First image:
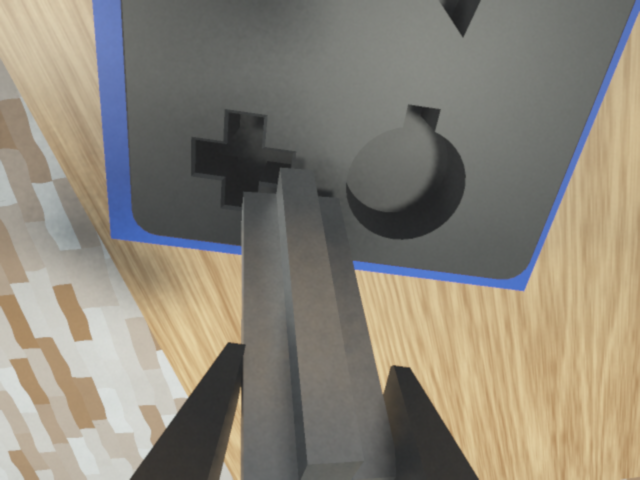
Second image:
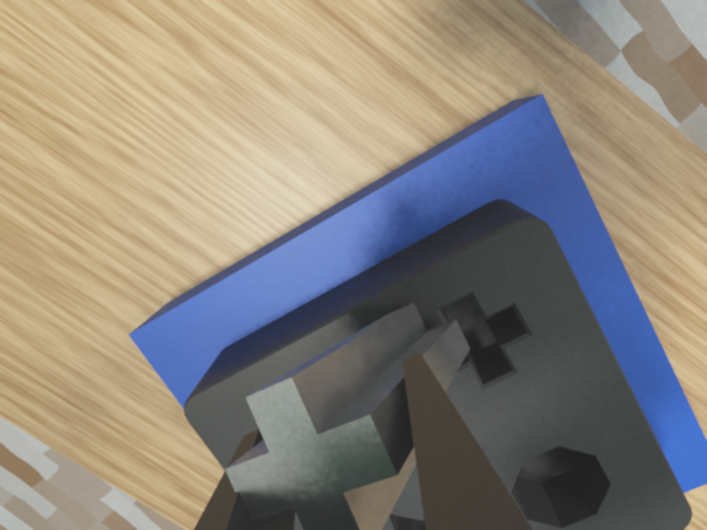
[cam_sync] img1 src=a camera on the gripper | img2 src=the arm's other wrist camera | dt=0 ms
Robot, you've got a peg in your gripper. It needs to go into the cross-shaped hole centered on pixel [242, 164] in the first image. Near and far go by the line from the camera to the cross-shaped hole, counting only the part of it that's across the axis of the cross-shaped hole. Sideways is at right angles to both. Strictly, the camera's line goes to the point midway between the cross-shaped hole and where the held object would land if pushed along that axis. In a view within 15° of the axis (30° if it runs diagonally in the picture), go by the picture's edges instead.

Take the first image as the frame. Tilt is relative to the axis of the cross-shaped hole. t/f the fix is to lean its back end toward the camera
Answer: true

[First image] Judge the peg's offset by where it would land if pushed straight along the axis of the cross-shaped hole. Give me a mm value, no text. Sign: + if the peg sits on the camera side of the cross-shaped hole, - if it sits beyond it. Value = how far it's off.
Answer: -5

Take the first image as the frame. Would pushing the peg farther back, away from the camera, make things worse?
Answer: Yes

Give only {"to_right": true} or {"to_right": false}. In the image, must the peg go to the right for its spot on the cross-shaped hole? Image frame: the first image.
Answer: {"to_right": false}

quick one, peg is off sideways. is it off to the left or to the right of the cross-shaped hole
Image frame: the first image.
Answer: to the right

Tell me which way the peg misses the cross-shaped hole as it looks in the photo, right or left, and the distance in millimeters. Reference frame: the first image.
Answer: Right, 17 millimeters

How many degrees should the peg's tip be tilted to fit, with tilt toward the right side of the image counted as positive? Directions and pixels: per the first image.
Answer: 14°

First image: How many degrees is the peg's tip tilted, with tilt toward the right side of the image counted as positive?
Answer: -14°
